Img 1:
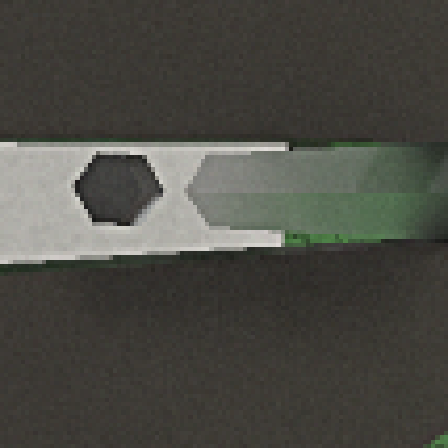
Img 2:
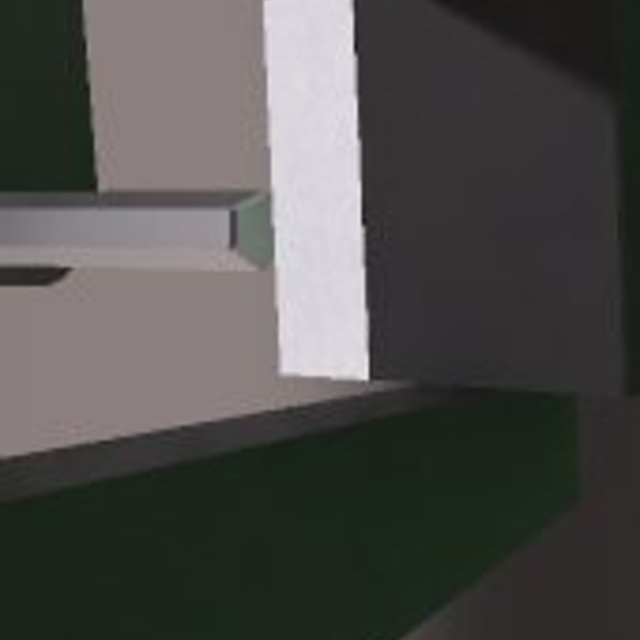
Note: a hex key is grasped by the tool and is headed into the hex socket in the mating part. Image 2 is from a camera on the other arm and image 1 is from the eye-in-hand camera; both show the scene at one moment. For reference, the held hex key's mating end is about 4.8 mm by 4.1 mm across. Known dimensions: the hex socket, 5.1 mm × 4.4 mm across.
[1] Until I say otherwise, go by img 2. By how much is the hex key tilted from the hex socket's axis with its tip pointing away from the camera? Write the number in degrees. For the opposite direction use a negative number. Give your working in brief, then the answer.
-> Tip at (266, 230)
20 mm back along its center line: (65, 228)
If it were straight, that would be at (65, 228)
The difference has a component of 0.0 px away from the camera
At about 16.24 px/mm, that's 0.0 / 16.24 = 0.0 mm
Its rear end leans asin(0.0 / 20) = 0° that way
Answer: 0

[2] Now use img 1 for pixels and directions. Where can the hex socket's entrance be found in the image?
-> (119, 189)

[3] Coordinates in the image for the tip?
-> (230, 190)

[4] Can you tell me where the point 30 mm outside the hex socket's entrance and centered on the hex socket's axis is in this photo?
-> (262, 189)

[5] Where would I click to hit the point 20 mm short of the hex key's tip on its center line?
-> (343, 190)

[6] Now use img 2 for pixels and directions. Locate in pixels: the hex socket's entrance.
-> (426, 183)

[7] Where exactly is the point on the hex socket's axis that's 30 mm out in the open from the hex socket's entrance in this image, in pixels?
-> (100, 186)

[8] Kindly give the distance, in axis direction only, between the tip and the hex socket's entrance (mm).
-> 13.8

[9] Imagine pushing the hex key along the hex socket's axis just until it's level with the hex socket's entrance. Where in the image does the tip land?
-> (426, 232)

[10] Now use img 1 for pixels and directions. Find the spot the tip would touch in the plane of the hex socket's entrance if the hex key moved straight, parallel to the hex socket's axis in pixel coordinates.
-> (167, 190)

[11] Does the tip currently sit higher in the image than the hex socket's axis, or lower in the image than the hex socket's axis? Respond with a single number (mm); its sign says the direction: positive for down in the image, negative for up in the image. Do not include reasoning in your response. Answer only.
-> 0.1
